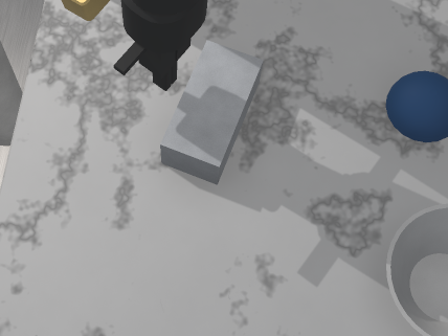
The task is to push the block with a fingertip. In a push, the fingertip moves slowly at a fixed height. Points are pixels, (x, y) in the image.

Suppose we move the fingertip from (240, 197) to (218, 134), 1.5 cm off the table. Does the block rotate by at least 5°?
Yes.
